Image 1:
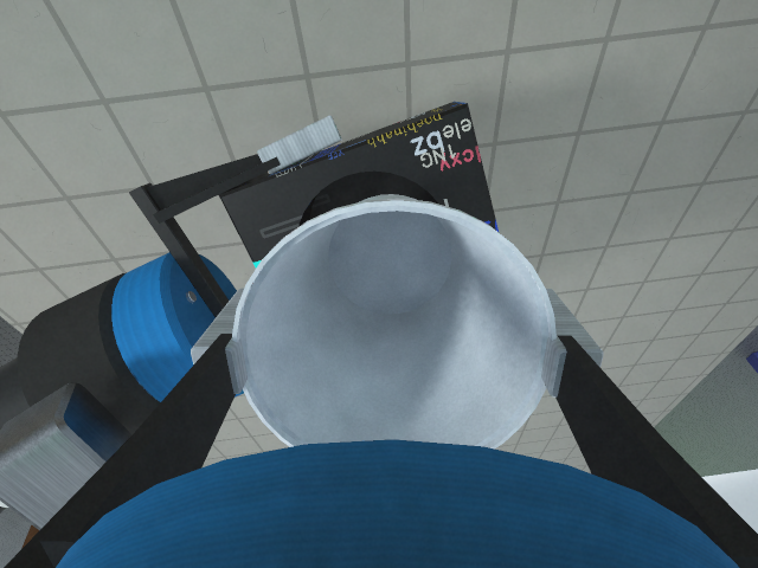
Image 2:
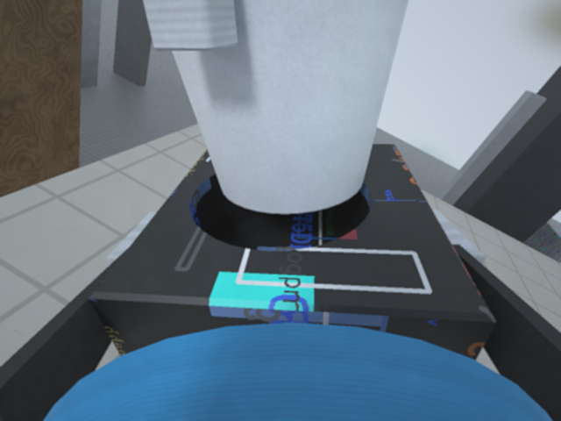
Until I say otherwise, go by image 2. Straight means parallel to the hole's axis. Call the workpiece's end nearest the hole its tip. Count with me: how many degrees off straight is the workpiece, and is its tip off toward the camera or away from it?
2 degrees, toward the camera.
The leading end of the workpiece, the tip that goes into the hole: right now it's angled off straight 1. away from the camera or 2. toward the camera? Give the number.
2
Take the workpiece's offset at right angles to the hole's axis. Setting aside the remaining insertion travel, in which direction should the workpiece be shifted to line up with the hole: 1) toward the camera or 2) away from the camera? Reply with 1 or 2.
1
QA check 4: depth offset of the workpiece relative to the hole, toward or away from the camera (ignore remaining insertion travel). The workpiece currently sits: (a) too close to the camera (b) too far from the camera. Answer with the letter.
b
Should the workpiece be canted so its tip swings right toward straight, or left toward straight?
Left
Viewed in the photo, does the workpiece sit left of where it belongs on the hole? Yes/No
No
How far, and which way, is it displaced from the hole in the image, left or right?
4 mm right
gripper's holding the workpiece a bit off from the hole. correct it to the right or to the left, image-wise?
to the left
